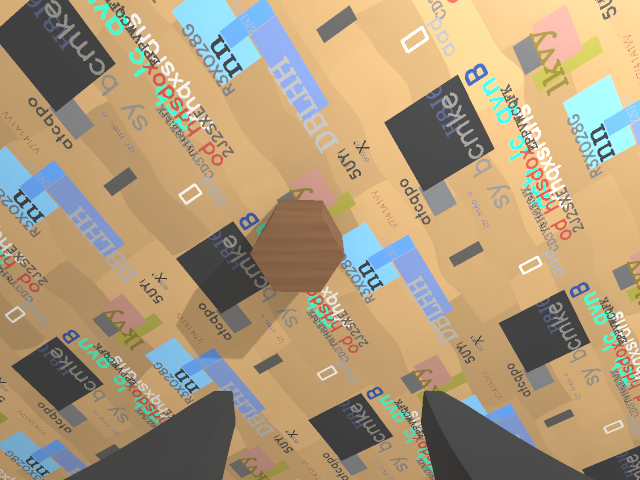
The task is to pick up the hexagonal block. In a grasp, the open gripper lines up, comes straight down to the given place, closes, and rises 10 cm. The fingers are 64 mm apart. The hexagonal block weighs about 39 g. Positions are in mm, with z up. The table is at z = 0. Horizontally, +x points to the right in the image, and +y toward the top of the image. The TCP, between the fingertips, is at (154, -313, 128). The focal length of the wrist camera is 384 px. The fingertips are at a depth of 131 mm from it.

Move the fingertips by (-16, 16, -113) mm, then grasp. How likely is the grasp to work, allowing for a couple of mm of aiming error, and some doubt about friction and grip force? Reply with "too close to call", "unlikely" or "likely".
likely

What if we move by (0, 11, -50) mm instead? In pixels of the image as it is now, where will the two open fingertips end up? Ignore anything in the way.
(257, 306) and (398, 306)

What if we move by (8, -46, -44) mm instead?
(277, 417) and (409, 417)

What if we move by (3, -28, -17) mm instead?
(255, 430) and (412, 430)

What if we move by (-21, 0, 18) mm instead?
(152, 448) and (366, 449)
